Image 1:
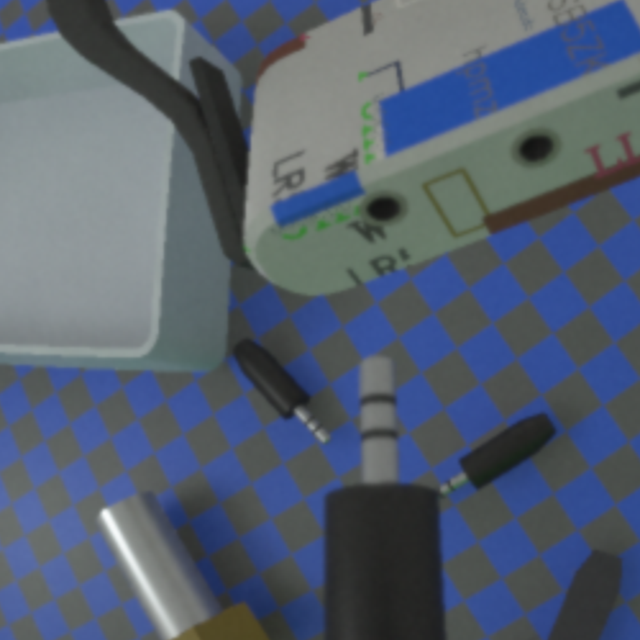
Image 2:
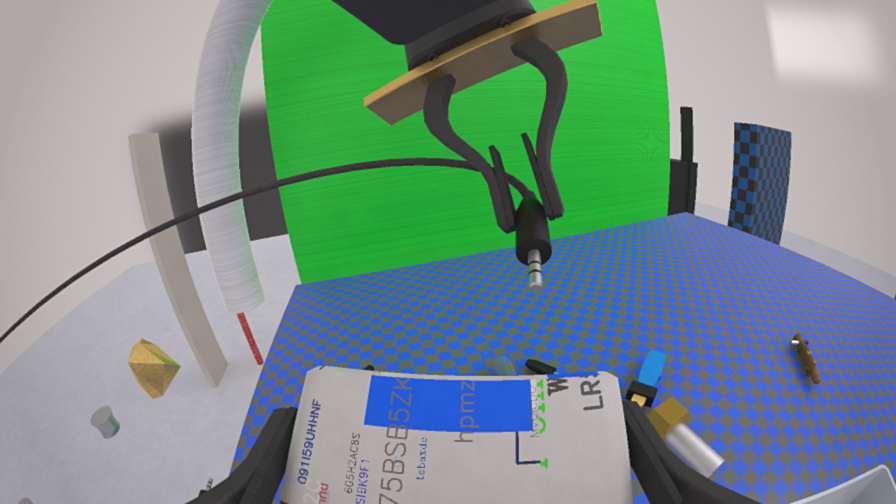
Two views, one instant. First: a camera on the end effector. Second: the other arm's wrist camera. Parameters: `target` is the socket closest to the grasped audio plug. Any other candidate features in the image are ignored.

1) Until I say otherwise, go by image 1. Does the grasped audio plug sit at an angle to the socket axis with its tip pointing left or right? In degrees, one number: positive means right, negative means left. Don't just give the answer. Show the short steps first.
Tip at [377, 360]
20 mm back along its center line: [383, 561]
If it were straight, that would be at [391, 548]
The difference has a component of 10.0 px left
At about 11.6 px/mm, that's 10.0 / 11.6 = 0.9 mm
Its back end leans asin(0.9 / 20) = 3° that way, so its tip points right
Answer: 3

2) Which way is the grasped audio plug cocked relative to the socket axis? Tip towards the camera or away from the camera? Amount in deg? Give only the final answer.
Towards, 11°

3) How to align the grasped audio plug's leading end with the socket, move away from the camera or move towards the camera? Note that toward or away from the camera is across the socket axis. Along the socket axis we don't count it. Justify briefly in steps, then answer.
Image 1: tip at [377, 360], socket at [383, 208]
Image 2: tip at [535, 288], socket at [538, 381]
Let g be the gap along the axis, d the offset away from image 1's camera, and s the offset to the right in image 1
s ≈ -2.1 mm
In image 1 it looks 14.7 mm out along the axis: 0.7 g + 0.71 d + 0.01 s = 14.7
In image 2 it looks 23.3 mm out along the axis: 0.95 g - 0.3 d - 0.05 s = 23.3
Solving: g = 23.6 mm, d = -2.5 mm
Answer: Away
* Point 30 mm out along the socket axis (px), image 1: [404, 427]
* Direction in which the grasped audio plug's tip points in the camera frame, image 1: [-0.01, -0.79, 0.61]
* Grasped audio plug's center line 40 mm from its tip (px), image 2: [530, 205]
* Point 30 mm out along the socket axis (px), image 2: [527, 275]
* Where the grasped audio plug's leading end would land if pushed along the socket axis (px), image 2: [546, 376]
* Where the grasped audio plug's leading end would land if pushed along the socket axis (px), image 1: [364, 195]
